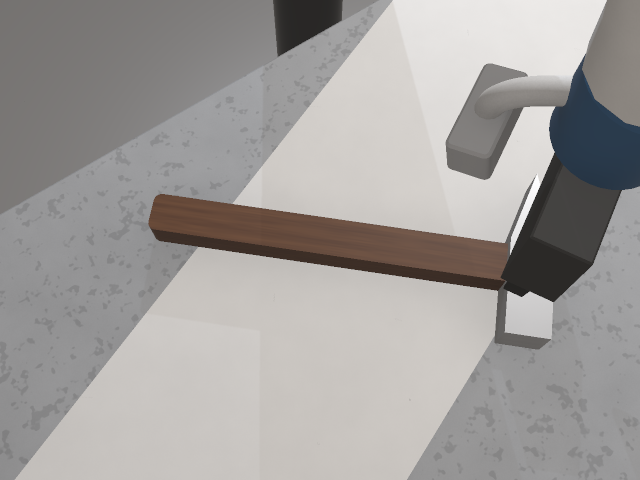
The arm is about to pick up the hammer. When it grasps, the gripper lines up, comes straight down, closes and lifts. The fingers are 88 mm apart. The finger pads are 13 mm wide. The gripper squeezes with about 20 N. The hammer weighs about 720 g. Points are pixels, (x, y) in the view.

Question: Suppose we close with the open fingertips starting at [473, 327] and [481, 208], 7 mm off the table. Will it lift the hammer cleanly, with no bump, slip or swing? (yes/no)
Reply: yes
